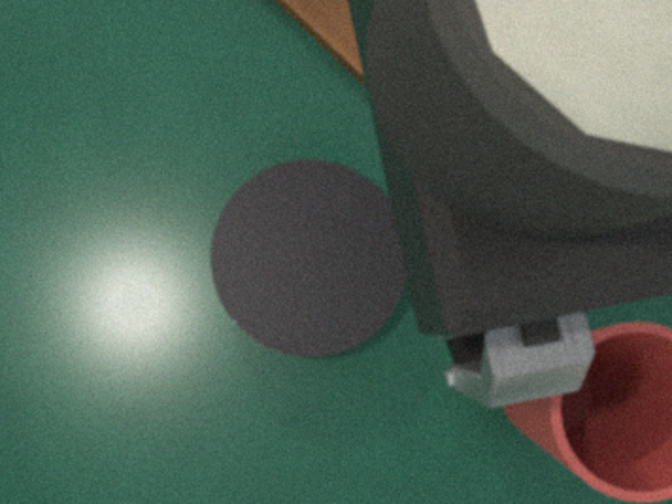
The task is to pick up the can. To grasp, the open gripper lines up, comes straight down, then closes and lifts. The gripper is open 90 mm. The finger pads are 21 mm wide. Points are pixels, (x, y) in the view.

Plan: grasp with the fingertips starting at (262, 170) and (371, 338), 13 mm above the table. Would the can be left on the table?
No
